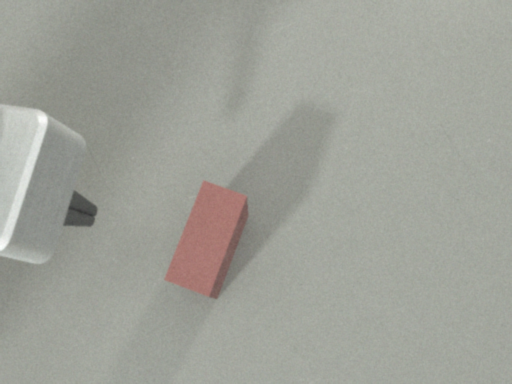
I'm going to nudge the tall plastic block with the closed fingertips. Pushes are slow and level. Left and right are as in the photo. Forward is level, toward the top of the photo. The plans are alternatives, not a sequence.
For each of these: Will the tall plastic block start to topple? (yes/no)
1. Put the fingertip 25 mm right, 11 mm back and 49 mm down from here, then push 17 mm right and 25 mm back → no
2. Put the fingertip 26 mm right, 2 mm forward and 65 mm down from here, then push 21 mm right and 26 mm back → no
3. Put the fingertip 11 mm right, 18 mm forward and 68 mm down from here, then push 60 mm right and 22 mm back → no
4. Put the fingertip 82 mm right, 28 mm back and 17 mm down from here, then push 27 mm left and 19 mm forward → yes
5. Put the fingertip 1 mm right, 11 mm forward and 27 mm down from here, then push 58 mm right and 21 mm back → yes
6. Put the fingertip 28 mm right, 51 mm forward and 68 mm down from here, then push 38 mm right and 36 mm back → no
